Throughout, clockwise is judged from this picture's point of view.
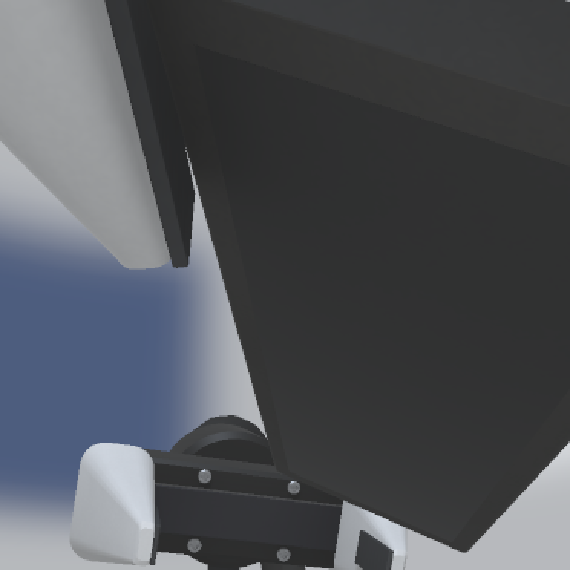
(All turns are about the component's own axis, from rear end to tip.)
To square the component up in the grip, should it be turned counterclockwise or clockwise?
Counterclockwise
